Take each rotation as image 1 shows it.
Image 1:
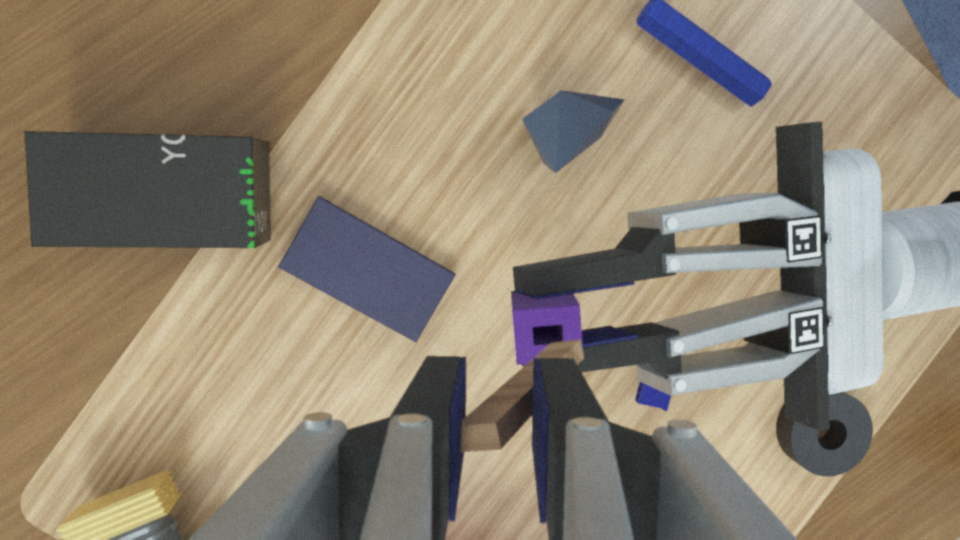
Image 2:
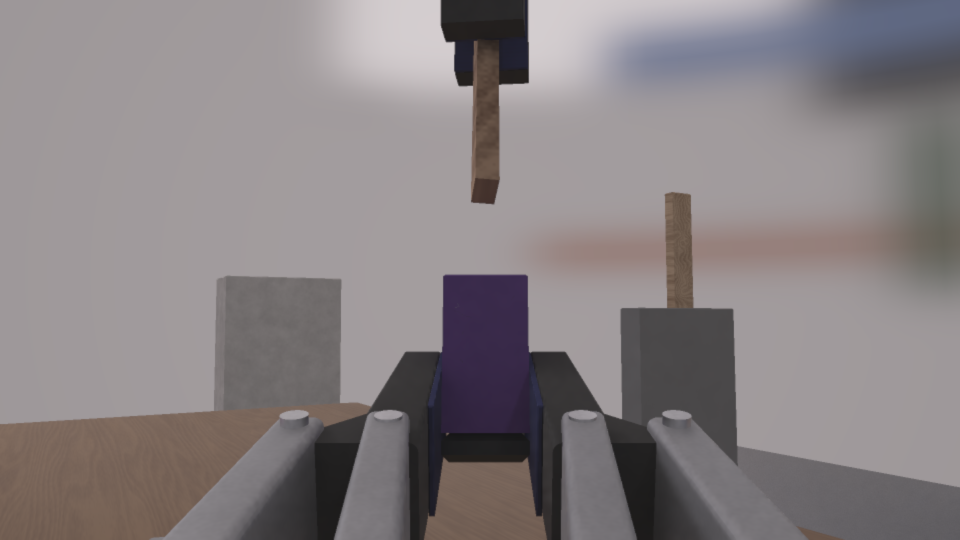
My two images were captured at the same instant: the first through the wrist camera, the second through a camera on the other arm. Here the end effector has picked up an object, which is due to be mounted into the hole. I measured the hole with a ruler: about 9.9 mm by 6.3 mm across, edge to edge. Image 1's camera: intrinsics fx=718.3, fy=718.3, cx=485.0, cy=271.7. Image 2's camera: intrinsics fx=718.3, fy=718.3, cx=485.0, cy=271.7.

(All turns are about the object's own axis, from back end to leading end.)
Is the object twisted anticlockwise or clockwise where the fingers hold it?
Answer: anticlockwise
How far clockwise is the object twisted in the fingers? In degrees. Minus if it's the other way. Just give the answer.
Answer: -13
